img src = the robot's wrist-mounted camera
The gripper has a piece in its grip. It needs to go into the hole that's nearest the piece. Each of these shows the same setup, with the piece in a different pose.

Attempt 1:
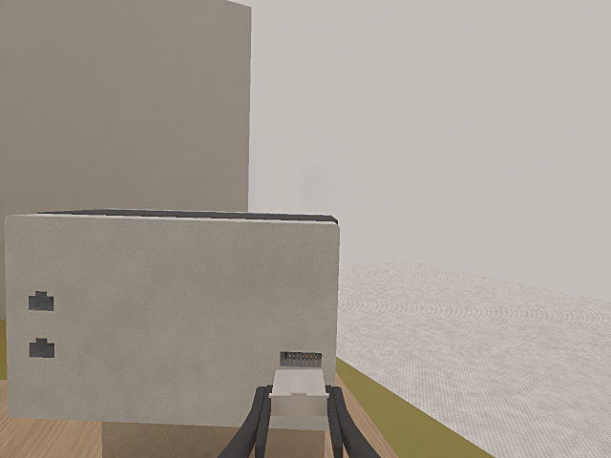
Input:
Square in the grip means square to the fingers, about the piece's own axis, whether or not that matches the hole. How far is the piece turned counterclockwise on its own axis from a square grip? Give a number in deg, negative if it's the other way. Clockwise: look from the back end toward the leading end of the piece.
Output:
0.0
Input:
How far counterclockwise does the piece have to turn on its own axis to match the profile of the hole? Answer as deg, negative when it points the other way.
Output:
-1.5
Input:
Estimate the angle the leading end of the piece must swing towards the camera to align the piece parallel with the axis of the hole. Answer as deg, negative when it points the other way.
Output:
3.5
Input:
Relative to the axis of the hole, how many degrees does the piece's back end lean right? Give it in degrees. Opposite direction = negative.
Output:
1.4
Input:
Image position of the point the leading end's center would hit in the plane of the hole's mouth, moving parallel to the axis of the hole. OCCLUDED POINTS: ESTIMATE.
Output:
(300, 355)
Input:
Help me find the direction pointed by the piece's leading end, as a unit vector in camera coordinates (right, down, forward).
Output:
[0.00, 0.00, 1.00]

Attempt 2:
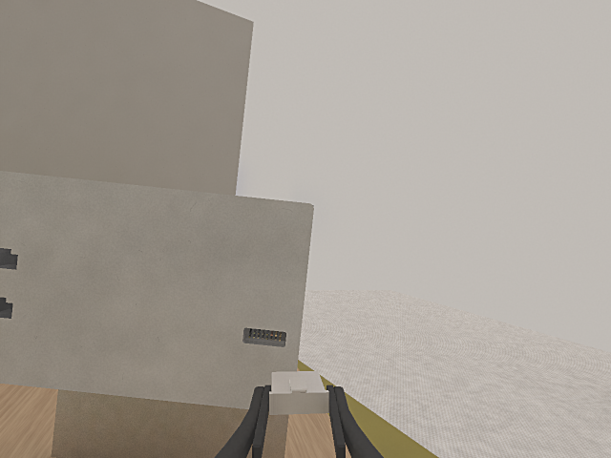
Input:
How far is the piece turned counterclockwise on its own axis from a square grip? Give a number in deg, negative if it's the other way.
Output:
0.1
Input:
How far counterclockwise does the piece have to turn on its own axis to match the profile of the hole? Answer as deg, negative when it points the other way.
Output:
-6.0
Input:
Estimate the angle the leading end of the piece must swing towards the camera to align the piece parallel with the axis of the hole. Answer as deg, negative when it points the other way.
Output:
4.1
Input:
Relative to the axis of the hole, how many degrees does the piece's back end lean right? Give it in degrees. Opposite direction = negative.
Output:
3.2
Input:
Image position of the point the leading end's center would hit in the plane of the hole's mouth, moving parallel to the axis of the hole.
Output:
(295, 362)
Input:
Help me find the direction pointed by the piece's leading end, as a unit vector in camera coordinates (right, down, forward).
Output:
[-0.07, 0.06, 1.00]

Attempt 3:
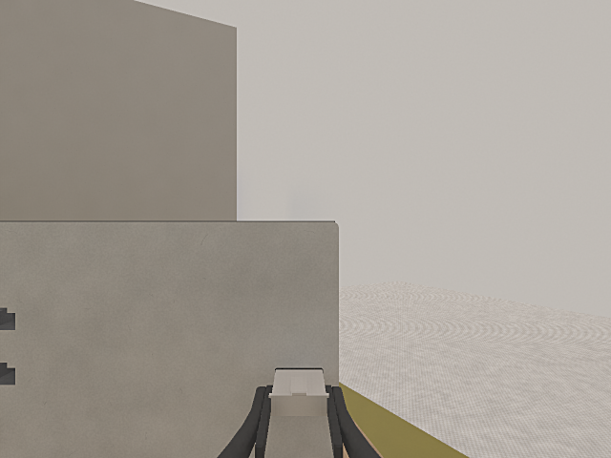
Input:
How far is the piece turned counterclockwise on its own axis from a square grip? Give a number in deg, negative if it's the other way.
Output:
0.0
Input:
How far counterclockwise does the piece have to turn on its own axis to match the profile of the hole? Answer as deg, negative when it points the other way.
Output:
0.0
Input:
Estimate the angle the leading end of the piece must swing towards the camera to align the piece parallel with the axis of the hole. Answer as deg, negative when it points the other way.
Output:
0.0
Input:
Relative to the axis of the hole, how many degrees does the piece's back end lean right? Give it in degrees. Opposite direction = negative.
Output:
0.0
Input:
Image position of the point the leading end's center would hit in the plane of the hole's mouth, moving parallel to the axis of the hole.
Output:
(298, 376)
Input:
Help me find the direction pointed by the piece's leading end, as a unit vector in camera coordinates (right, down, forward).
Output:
[0.00, 0.00, 1.00]

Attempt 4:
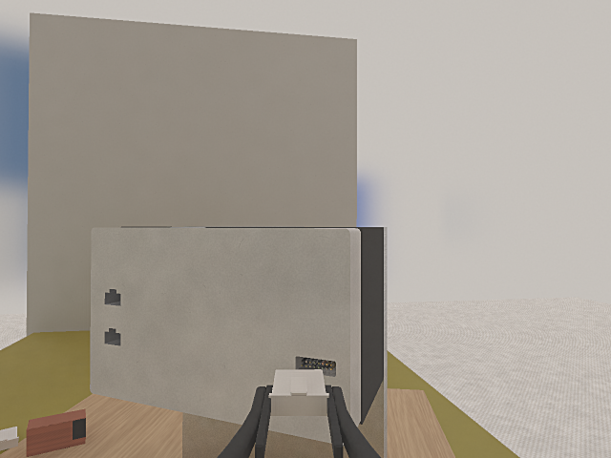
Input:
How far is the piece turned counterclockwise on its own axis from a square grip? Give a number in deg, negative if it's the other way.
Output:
0.1
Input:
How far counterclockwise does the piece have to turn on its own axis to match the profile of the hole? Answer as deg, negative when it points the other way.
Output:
-0.1
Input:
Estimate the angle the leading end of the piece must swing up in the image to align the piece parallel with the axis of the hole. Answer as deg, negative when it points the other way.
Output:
-0.7
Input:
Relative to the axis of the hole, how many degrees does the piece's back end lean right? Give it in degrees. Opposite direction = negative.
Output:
21.3
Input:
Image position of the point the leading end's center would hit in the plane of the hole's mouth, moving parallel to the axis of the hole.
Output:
(316, 360)
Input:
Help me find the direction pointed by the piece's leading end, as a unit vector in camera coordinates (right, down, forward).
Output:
[0.00, 0.00, 1.00]

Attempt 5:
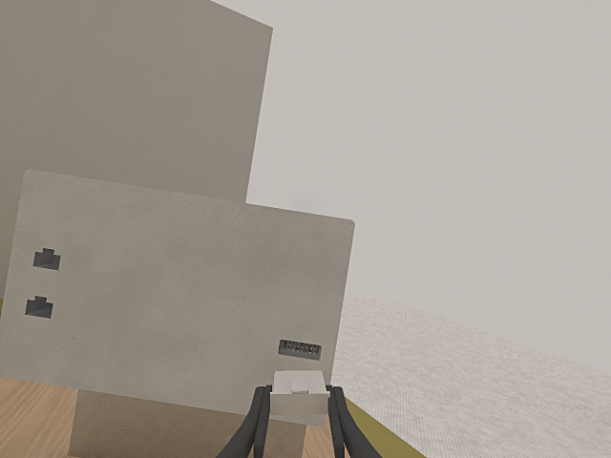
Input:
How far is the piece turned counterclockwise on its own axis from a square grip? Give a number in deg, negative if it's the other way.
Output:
0.0
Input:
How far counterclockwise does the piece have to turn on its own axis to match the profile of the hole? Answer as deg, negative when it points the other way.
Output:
-8.9
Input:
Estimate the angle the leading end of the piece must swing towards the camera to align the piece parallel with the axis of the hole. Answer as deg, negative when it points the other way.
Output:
1.8
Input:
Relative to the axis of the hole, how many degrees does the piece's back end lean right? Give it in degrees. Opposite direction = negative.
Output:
1.3
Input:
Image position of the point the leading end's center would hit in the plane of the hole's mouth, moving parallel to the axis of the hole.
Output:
(298, 360)
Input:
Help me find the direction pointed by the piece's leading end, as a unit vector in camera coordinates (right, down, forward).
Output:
[-0.02, 0.04, 1.00]

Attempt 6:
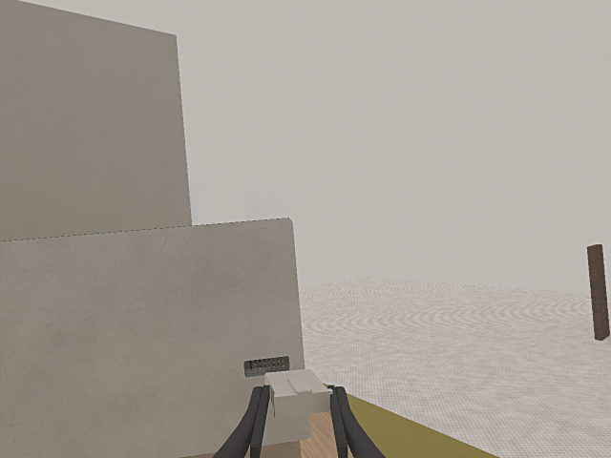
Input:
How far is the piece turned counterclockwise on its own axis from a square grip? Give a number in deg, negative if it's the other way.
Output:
0.2
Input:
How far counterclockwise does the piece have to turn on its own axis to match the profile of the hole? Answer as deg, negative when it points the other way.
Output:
4.8
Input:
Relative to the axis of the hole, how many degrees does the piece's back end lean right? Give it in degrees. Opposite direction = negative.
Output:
8.5
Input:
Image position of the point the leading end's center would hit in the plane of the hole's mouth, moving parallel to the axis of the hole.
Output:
(286, 368)
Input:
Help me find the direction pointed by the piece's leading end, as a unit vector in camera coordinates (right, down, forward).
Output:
[-0.25, 0.03, 0.97]

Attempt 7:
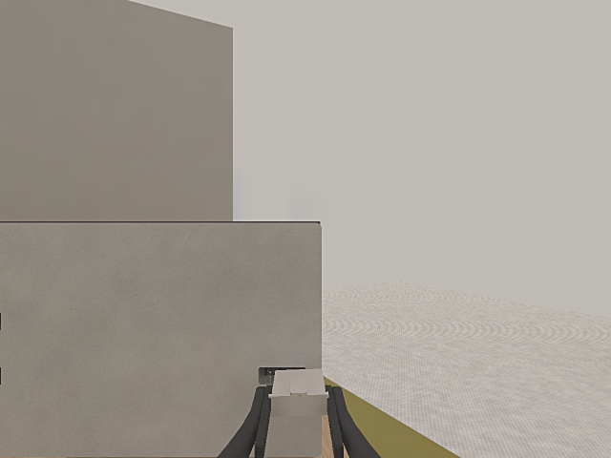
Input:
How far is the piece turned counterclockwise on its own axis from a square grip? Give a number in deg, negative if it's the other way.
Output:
2.1
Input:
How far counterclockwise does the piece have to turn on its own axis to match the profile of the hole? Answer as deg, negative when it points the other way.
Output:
-2.1
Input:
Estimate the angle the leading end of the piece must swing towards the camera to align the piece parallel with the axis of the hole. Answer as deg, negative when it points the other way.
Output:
0.0
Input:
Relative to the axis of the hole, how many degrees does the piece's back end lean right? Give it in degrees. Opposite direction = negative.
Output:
0.0
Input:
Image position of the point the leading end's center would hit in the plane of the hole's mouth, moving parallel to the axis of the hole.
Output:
(298, 375)
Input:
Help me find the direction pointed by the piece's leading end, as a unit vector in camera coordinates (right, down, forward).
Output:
[0.00, 0.00, 1.00]
